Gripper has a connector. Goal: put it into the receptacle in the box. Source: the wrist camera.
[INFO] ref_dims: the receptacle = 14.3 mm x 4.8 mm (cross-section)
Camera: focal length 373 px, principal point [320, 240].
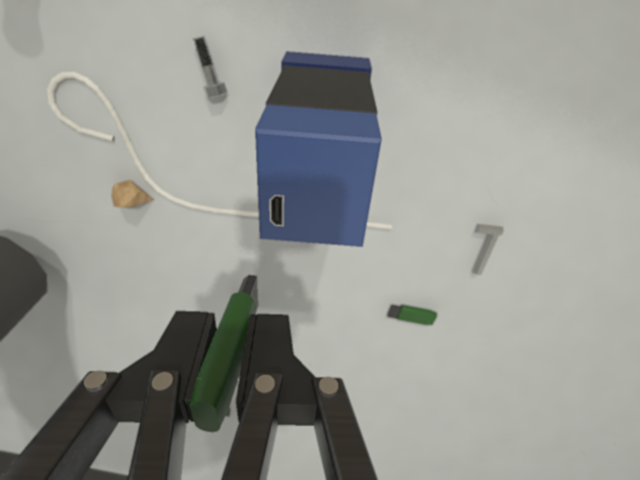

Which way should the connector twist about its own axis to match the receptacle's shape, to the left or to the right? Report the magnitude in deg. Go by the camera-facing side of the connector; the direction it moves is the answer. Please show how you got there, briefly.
Across its tip, its midline runs from [244, 288] to [258, 290]
Matched to the receptacle, that would run from [244, 288] to [258, 290]
So it's rolled about 0°
Answer: 0 degrees
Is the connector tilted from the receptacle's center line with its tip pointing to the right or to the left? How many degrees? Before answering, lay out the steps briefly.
Tip at [251, 289]
30 mm back along its center line: [221, 370]
If it were straight, that would be at [229, 371]
The difference has a component of 7.7 px to the left
At about 3.85 px/mm, that's 7.7 / 3.85 = 2.0 mm
Its tail end leans asin(2.0 / 30) = 4° that way, so its tip points to the right
Answer: 4 degrees right
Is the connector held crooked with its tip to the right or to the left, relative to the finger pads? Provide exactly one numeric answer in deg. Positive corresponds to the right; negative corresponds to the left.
+7
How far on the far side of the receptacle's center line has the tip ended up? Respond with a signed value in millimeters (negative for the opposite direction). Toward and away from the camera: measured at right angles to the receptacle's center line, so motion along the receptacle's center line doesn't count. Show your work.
Tip at [251, 289], receptacle at [276, 210]
Gap along the axis ≈ 43.5 mm
Pushed straight in, it lands at [270, 215]
Its miss has a component of 5.7 px further from the camera
Scale that way ≈ 1.97 px/mm
Offset = 5.7 / 1.97 = 2.9 mm
Answer: +2.9
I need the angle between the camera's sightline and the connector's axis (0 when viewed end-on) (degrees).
48
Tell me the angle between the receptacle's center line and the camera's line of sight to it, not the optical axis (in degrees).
35
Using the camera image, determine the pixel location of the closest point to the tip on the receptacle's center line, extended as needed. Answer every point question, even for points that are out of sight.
[258, 285]
